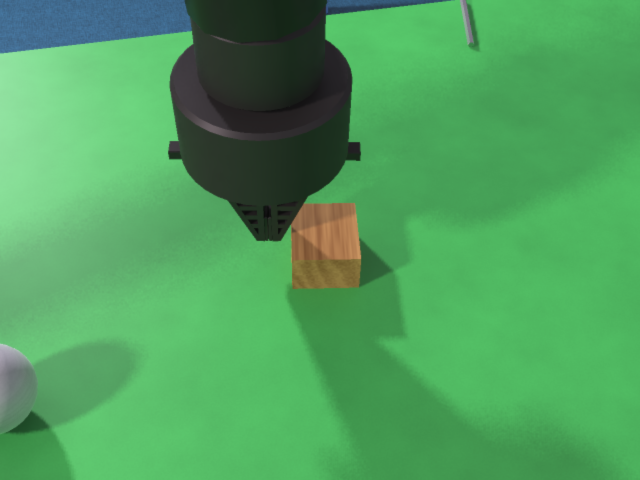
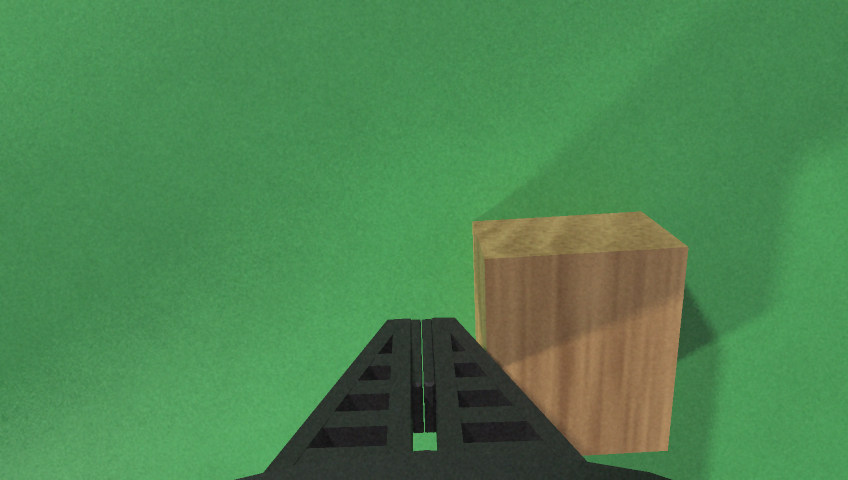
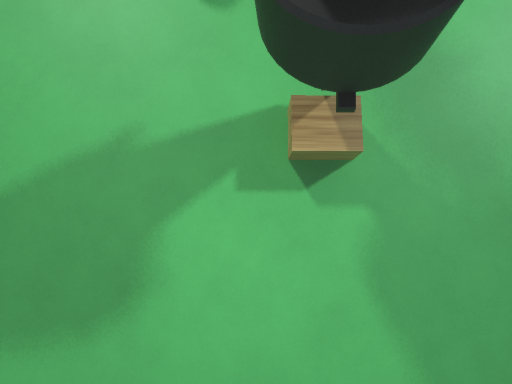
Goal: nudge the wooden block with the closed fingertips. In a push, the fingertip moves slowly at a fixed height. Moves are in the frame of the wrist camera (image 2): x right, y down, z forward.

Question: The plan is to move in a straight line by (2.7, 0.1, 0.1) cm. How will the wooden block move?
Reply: It slides along with almost no turn.

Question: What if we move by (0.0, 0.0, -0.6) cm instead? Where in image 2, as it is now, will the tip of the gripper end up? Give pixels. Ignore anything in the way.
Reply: (421, 346)

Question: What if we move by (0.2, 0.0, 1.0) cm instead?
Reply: (432, 333)

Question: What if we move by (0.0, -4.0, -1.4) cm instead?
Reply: (421, 130)
